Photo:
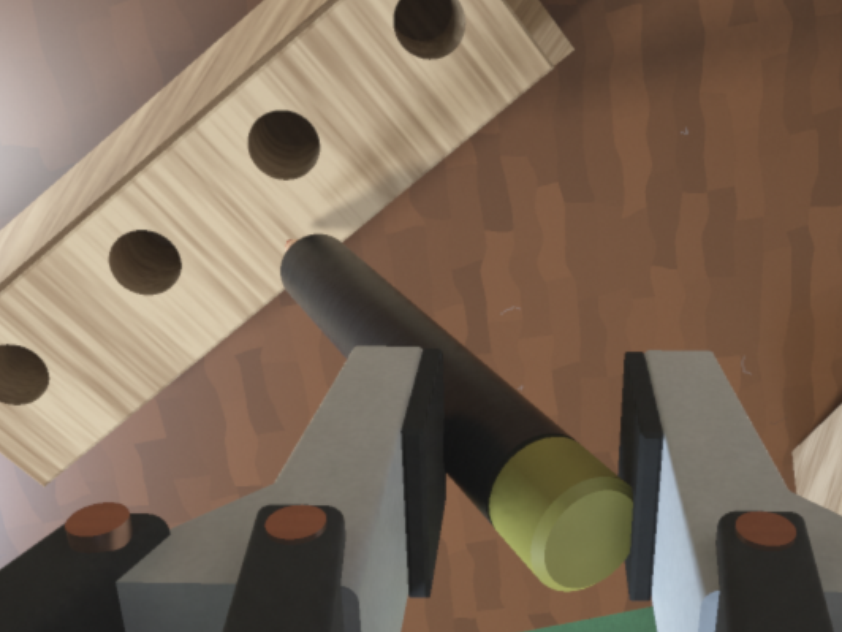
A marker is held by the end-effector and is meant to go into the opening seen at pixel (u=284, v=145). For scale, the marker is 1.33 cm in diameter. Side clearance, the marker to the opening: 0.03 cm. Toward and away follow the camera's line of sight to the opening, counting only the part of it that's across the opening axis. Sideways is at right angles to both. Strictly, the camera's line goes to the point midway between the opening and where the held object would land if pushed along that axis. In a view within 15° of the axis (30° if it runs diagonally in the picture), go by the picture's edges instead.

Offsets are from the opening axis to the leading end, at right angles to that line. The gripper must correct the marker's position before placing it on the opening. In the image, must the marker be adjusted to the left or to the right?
To the left
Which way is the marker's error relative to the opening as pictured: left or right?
Right
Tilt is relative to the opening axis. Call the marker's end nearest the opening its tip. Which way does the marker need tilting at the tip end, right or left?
Right
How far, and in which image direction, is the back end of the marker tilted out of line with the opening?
18° to the right
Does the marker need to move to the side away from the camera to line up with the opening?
No
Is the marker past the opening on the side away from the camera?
Yes
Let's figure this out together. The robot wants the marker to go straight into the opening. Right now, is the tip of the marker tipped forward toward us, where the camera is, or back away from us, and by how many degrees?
Back away from us, 7 degrees.
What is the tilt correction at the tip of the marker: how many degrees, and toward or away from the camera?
7° toward the camera
